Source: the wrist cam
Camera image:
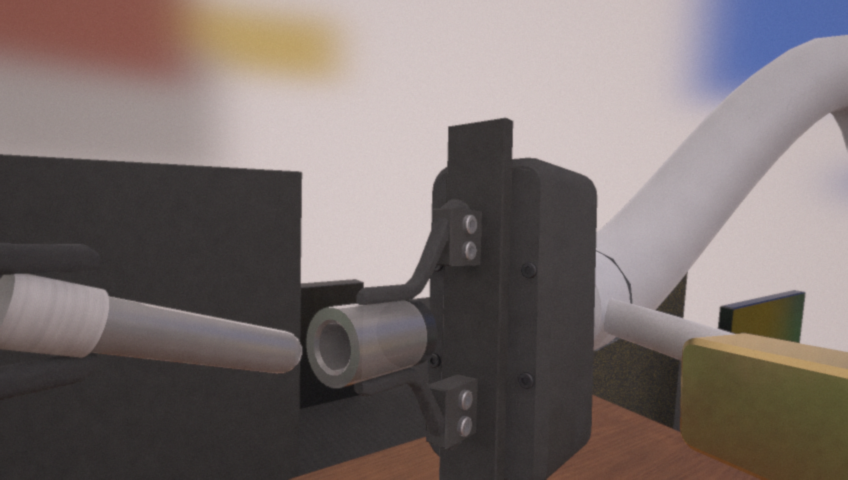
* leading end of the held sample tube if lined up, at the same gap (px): (298, 354)
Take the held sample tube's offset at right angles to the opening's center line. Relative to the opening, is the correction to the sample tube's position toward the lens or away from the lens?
Toward the lens
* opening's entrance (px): (331, 347)
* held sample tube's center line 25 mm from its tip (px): (187, 337)
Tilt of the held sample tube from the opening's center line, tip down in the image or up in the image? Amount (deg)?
15° down
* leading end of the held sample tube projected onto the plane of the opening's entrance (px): (329, 347)
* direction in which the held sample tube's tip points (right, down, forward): [0.57, 0.30, 0.76]
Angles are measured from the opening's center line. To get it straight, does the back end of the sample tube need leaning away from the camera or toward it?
Away from the camera
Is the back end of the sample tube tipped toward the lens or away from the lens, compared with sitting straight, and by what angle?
Toward the lens, 6°
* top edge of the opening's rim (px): (327, 323)
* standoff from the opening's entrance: 9.3 mm
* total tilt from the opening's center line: 16°
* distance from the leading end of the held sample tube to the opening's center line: 0.9 mm
